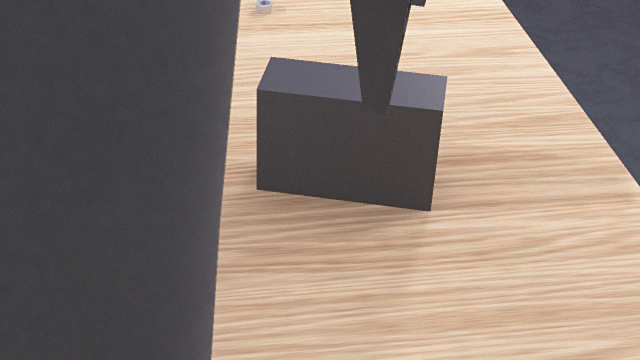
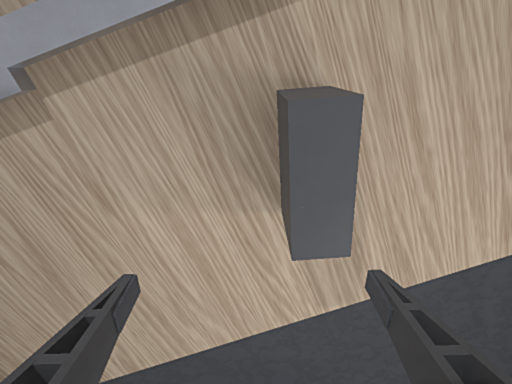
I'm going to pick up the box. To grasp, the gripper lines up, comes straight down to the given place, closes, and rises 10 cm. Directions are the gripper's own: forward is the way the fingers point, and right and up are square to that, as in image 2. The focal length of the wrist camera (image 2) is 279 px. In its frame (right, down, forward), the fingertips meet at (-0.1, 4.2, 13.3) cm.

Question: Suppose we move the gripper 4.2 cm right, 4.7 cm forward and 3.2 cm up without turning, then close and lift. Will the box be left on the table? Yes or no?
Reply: No
